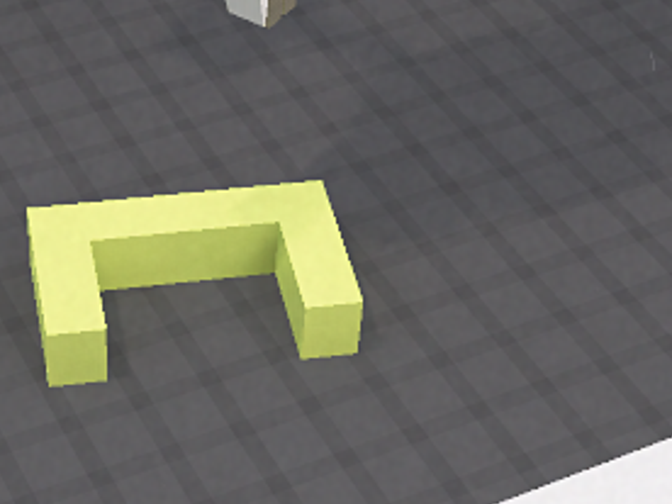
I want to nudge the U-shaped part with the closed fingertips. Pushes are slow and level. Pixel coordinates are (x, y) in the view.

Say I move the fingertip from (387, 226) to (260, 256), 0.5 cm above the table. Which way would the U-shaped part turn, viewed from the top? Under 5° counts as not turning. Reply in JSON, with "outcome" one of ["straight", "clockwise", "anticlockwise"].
{"outcome": "straight"}
